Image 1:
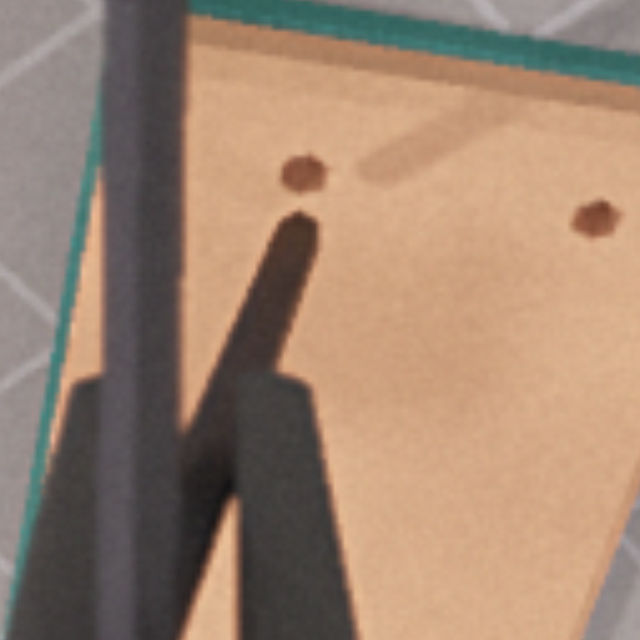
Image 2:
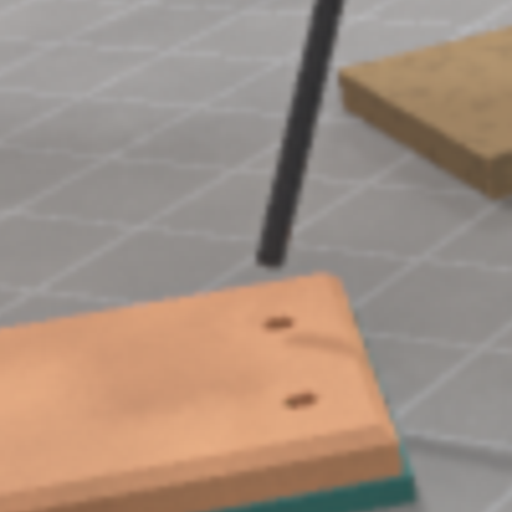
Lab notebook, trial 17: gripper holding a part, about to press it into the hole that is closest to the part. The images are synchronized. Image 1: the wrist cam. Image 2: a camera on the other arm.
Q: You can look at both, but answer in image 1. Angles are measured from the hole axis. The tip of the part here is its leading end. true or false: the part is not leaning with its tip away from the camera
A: false
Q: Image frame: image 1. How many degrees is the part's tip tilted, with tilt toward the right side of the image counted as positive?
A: 5.2°
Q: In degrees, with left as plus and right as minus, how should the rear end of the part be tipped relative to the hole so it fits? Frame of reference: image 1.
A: -5.2°
